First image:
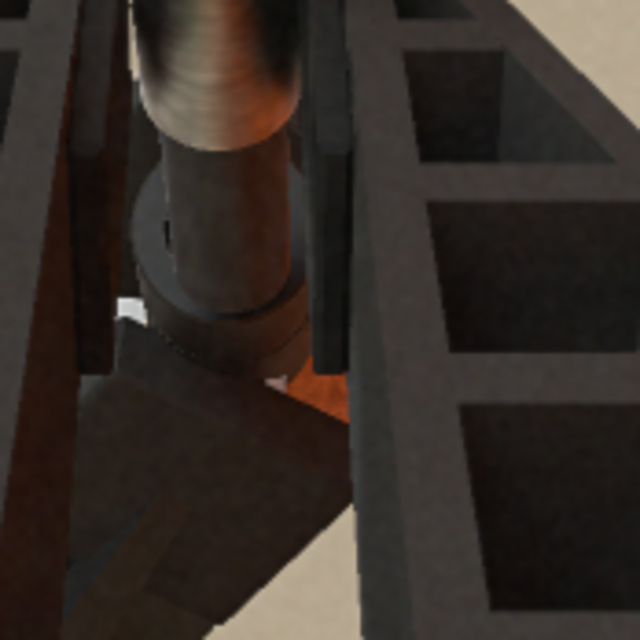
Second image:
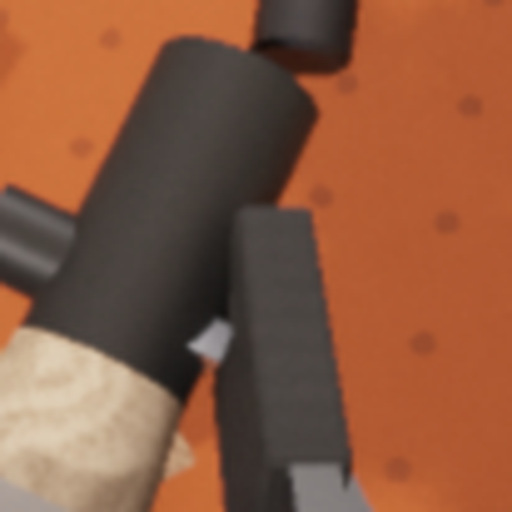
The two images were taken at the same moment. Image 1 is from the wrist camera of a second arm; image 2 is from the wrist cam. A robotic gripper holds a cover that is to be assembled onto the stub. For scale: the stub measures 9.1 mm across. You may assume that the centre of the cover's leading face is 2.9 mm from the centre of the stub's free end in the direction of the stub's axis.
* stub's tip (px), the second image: (298, 62)
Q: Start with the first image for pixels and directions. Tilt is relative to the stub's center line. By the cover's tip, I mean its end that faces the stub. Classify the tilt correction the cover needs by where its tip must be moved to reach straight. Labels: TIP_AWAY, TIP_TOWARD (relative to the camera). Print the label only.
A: TIP_AWAY
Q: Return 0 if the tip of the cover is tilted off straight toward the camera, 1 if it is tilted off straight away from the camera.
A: 0
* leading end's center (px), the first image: (225, 226)
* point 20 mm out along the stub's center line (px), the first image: (240, 396)
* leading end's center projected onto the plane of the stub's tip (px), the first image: (224, 205)
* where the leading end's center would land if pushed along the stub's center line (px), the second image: (244, 49)
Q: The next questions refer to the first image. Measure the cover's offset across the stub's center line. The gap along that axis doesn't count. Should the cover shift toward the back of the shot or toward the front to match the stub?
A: Toward the front
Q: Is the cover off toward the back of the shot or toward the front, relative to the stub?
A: Toward the back
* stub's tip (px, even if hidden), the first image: (232, 263)
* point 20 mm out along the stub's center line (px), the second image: (266, 284)
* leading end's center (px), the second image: (240, 80)
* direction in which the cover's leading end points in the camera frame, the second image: [0.44, -0.87, 0.23]
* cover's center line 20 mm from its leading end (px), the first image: (231, 293)
